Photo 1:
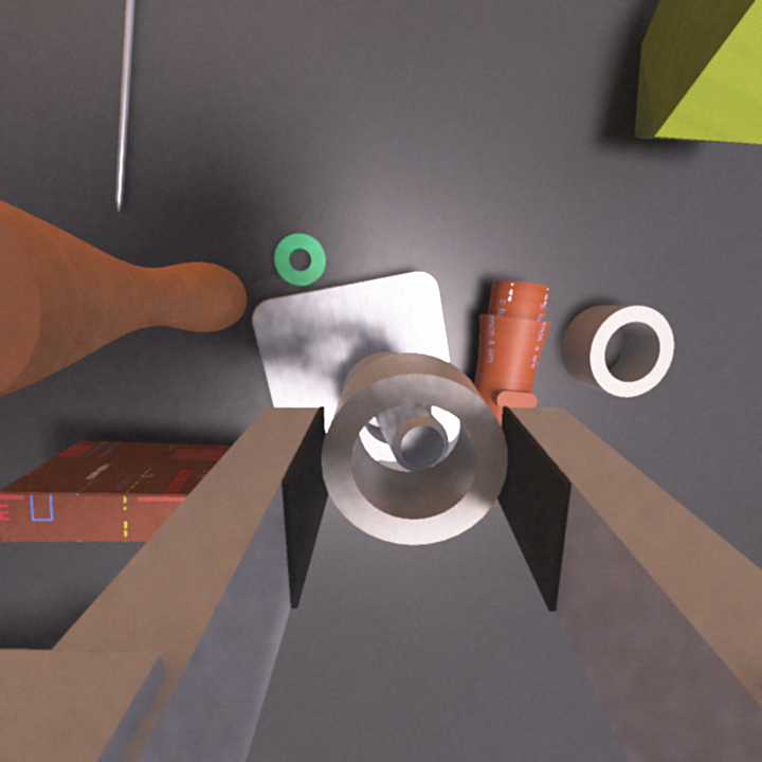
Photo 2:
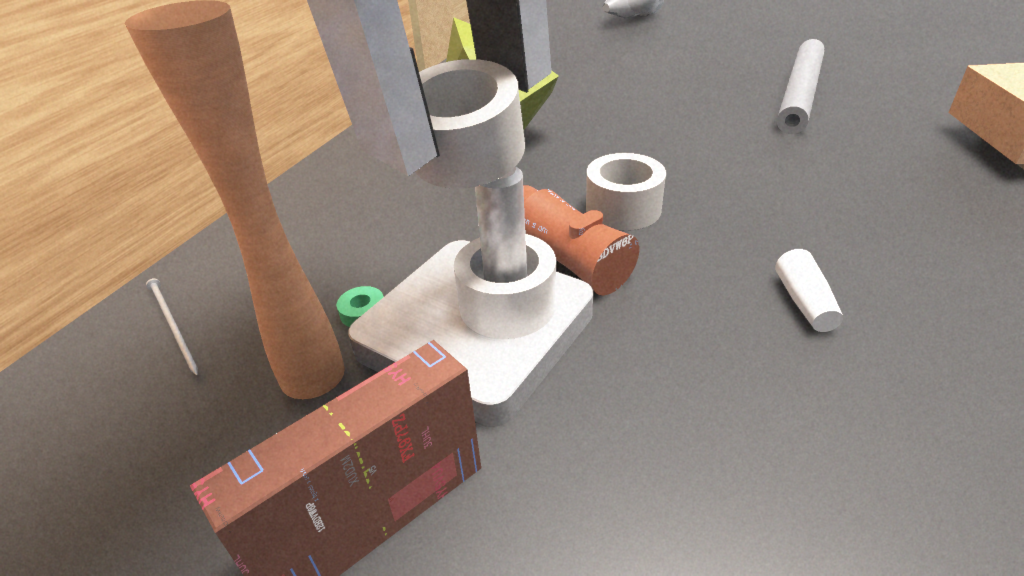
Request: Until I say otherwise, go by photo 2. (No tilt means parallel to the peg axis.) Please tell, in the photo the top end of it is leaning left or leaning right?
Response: left
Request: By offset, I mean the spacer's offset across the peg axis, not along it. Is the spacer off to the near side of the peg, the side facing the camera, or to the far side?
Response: far
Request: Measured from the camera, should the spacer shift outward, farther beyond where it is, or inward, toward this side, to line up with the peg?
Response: Inward
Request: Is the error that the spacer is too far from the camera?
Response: Yes
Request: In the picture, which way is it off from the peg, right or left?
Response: left
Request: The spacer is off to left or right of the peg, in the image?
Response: Left
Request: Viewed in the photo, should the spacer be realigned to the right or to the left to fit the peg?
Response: Right
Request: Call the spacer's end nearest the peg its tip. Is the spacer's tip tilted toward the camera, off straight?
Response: No.
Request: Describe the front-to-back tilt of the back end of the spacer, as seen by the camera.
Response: Leaning toward the camera
